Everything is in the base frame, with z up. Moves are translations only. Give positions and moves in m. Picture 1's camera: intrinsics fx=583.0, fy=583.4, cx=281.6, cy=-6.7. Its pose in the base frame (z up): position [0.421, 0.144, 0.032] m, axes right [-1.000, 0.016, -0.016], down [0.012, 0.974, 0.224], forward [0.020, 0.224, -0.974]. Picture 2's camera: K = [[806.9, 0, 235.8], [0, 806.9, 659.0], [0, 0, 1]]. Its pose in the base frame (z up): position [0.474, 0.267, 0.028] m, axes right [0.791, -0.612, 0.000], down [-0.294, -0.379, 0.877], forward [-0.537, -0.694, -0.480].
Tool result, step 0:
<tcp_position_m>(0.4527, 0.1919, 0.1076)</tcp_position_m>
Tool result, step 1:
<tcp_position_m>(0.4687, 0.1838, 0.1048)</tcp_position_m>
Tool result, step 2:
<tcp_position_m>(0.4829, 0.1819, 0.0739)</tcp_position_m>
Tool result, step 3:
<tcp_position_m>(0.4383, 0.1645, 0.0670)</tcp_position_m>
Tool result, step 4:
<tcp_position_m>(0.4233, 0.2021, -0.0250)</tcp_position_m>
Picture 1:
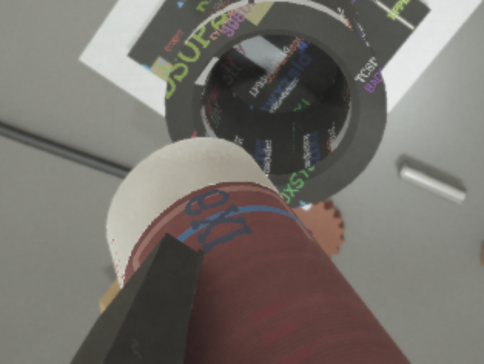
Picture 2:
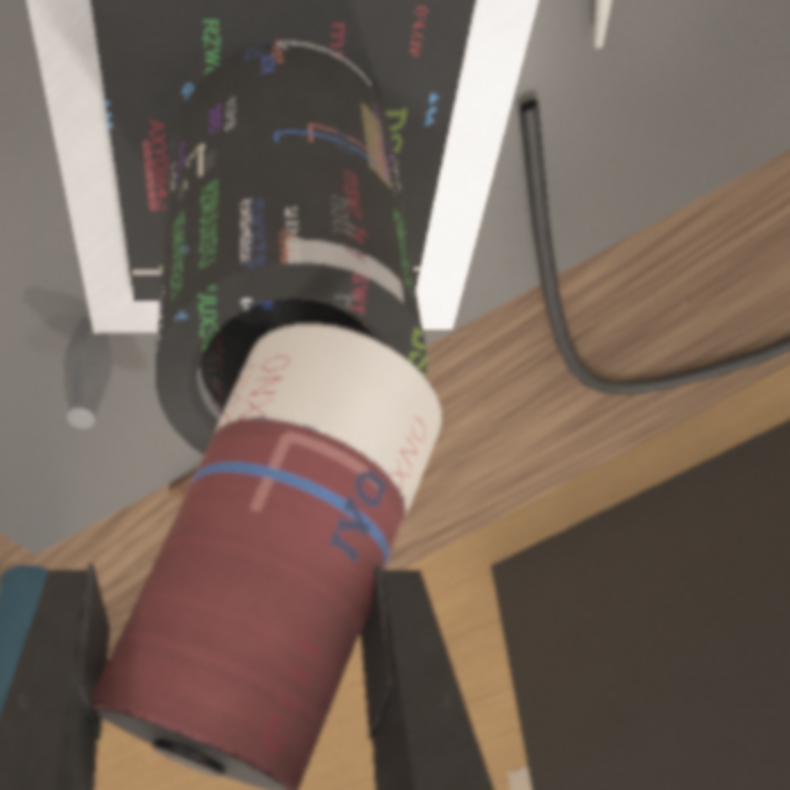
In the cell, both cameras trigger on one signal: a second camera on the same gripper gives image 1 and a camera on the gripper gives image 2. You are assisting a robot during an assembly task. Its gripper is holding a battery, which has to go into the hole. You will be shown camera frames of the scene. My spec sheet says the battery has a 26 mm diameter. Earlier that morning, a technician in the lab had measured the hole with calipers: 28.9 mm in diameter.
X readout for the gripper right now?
0.4233
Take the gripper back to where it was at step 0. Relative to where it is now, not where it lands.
(0.0294, -0.0102, 0.1326)
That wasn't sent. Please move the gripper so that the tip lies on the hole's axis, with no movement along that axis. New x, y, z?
(0.4096, 0.1933, -0.0250)
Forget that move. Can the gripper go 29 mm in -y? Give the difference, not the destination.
(0.0000, -0.0290, 0.0000)
